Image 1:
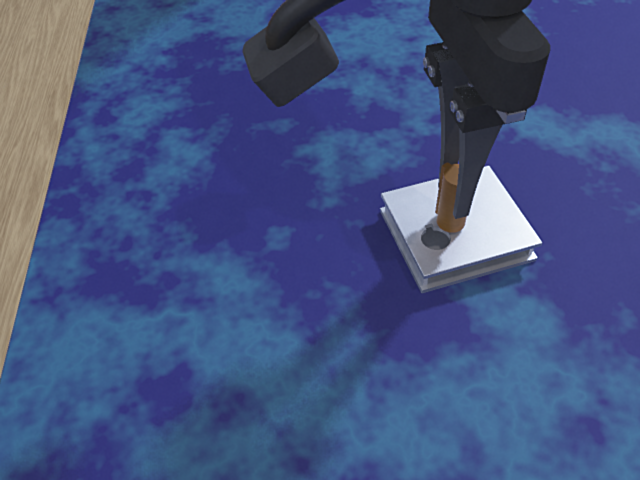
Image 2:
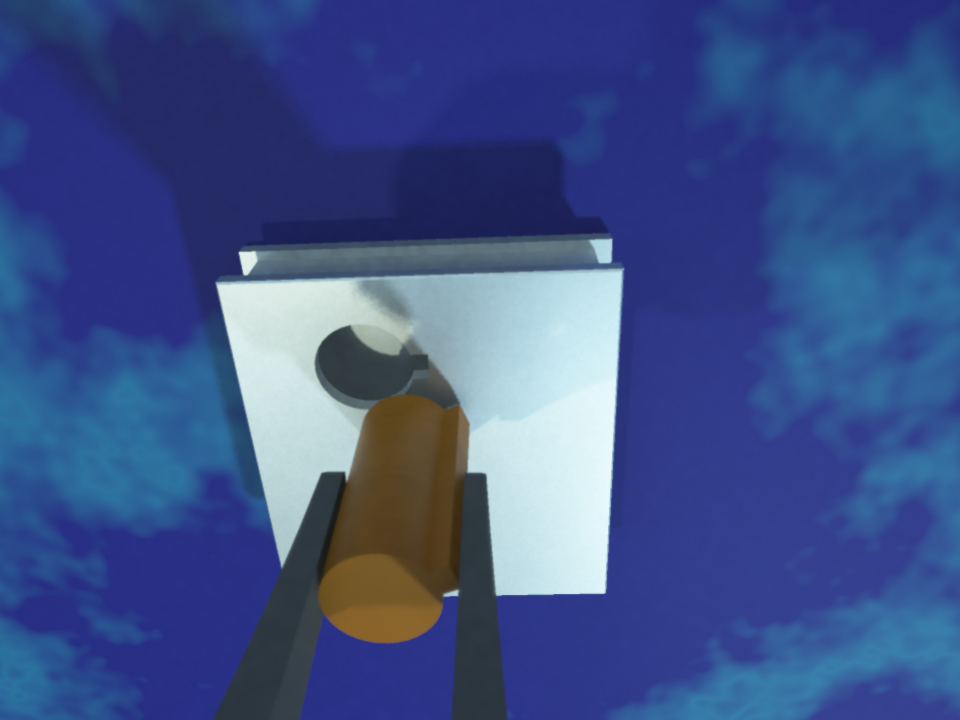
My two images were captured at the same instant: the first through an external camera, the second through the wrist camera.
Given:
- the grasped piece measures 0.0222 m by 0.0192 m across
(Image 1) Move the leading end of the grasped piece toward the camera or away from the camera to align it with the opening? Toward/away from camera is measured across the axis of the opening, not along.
toward
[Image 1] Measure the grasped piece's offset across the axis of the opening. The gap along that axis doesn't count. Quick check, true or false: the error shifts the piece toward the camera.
False
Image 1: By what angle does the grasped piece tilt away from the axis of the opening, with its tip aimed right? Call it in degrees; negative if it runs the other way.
0
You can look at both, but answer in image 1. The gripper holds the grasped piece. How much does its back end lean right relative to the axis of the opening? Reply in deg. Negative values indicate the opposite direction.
0
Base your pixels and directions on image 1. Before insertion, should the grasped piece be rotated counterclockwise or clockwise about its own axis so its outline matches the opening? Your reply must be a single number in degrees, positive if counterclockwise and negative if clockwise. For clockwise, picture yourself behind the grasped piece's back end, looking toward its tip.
-21
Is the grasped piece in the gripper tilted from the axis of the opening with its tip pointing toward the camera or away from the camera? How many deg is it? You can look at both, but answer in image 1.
0°
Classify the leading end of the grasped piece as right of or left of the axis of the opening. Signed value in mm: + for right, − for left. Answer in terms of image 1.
8.0
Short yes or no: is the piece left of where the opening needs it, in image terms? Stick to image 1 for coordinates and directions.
No
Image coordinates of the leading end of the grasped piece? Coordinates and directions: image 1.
(450, 221)
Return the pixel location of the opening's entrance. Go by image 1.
(435, 238)
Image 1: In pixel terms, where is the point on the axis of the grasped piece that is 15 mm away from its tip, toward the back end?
(453, 206)
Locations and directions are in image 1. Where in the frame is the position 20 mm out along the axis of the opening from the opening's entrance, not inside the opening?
(438, 218)
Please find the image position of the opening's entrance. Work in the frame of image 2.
(364, 368)
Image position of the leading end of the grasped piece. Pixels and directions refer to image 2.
(408, 434)
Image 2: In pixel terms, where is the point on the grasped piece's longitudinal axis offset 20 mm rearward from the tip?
(397, 497)
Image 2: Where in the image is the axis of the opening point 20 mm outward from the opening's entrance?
(347, 425)
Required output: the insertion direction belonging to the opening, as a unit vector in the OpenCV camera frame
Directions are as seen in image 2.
[0.02, -0.49, 0.87]
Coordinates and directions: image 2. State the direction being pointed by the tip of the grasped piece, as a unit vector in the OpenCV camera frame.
[0.02, -0.49, 0.87]
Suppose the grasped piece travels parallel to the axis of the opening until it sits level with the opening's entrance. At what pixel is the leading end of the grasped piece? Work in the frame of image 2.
(409, 425)
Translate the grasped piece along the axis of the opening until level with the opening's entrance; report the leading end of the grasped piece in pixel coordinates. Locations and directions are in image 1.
(450, 224)
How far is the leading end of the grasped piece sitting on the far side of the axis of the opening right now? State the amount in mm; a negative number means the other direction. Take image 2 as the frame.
11.3
